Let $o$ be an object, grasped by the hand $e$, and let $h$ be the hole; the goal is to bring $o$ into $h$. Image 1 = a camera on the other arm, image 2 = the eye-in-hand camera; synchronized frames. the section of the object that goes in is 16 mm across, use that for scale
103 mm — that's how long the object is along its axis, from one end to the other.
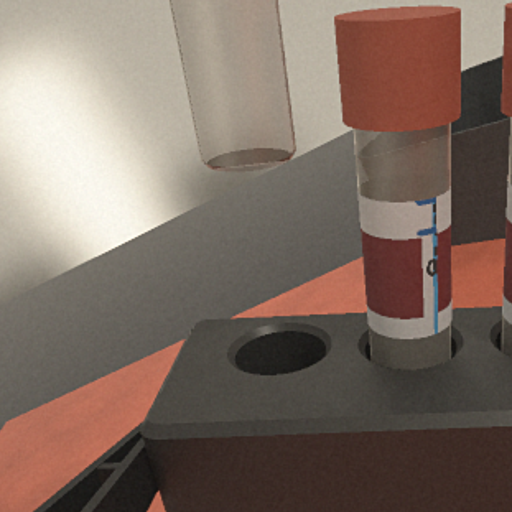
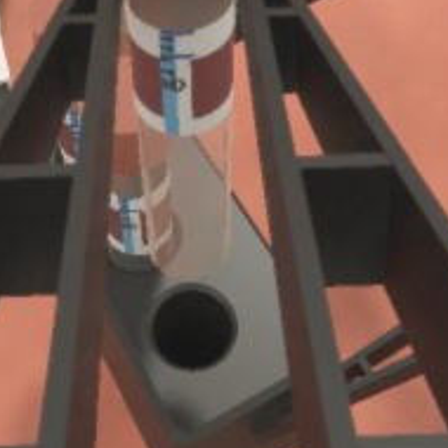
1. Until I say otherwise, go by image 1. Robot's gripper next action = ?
It's lined up and straight, so guide it straight in.
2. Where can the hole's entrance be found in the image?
(279,347)
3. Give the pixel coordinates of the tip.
(249,159)
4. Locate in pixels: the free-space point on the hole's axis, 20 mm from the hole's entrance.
(264,251)
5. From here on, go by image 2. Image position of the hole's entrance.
(191,325)
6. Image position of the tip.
(189,246)
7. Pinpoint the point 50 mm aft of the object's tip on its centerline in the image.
(183,96)
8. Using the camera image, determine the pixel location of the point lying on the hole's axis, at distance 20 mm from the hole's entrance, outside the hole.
(190,284)
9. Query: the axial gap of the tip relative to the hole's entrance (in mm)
36.5 mm
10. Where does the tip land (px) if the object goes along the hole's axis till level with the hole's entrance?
(191,325)
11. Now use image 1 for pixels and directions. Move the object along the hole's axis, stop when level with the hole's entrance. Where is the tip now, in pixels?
(279,347)
